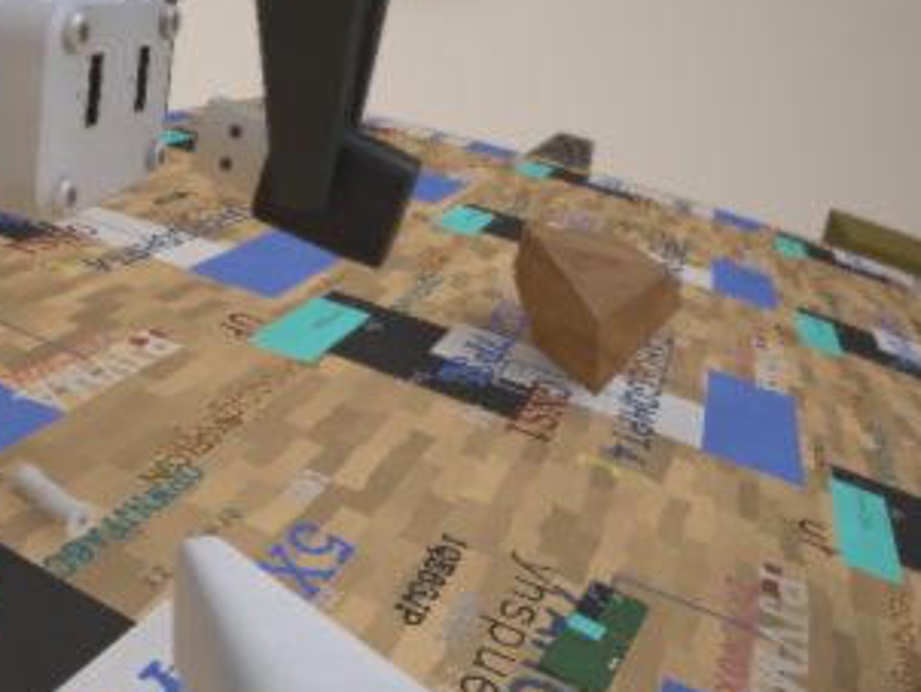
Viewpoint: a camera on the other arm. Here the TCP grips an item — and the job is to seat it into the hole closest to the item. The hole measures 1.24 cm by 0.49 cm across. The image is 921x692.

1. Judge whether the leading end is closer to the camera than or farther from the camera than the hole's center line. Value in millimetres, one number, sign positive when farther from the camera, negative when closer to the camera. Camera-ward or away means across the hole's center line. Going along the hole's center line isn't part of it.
-1

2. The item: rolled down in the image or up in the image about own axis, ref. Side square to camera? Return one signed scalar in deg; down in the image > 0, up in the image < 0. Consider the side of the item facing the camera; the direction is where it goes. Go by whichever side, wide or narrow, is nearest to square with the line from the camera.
+15.8

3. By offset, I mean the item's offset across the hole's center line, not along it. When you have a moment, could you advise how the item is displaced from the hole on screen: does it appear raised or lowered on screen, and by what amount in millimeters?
Lowered, 4 mm

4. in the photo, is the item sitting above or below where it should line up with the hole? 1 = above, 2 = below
2

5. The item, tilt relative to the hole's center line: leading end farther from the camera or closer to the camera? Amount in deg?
Farther, 1.7°

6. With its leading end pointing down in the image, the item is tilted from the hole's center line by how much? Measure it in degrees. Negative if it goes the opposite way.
-10.4

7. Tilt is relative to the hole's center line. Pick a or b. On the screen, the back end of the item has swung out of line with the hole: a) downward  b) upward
a

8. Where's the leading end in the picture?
(203, 132)

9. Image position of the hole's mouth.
(94, 90)

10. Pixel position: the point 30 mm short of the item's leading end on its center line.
(381, 207)

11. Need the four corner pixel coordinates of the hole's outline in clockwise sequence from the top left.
(90, 54), (103, 52), (97, 124), (84, 128)

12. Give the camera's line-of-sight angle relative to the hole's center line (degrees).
64.2°

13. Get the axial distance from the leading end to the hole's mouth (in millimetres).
20 mm

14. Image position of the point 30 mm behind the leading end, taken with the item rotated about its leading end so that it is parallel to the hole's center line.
(393, 171)

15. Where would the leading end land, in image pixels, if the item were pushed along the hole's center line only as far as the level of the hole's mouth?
(87, 111)
